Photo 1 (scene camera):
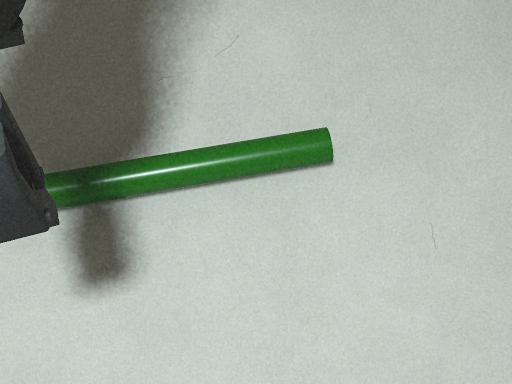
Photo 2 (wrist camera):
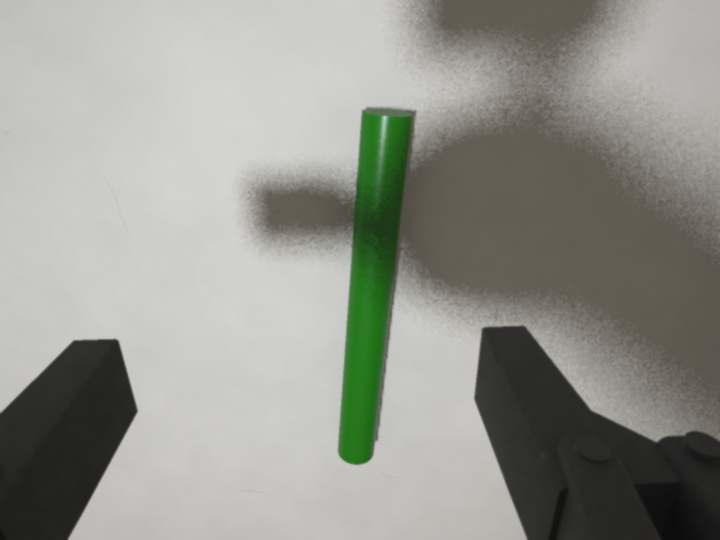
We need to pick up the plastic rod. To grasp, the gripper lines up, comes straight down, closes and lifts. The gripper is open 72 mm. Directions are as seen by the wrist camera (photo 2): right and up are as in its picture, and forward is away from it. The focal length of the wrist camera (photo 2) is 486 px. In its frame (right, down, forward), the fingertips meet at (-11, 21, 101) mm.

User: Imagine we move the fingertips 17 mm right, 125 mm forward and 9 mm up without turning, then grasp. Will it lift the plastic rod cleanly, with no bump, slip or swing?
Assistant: Yes

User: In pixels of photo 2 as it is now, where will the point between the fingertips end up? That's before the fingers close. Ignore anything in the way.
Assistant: (371, 294)

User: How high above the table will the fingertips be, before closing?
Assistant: 10 mm
